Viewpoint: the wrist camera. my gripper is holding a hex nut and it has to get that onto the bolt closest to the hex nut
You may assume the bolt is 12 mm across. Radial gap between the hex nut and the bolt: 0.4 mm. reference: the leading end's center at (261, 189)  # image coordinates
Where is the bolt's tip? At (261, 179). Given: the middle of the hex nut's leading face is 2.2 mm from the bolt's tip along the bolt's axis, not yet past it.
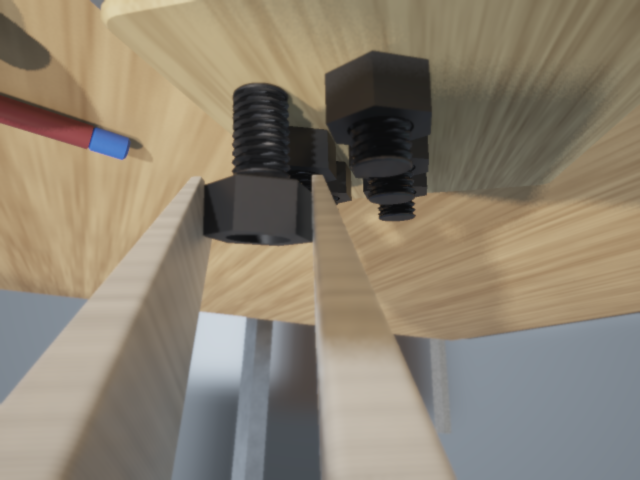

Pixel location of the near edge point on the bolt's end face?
(261, 171)
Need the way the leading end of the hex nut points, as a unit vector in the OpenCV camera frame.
[0.03, -0.99, 0.14]
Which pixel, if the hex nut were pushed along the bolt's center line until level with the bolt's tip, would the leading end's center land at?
(260, 178)
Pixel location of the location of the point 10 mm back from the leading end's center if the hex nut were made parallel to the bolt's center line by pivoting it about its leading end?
(261, 238)
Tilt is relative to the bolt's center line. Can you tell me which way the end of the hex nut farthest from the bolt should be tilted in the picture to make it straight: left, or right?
Right
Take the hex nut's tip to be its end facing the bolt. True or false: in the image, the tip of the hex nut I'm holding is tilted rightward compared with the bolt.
True
